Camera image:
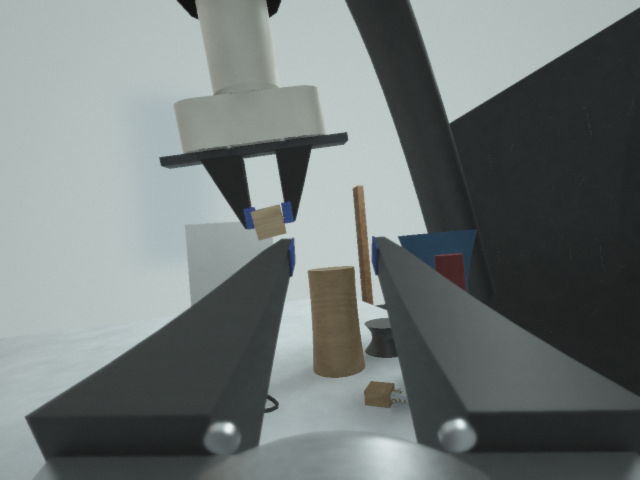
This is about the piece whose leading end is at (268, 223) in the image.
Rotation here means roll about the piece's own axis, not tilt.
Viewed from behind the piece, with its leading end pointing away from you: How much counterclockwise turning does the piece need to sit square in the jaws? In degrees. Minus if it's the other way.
5
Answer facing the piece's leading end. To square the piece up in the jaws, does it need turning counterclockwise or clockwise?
Clockwise
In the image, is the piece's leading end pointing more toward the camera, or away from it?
Toward
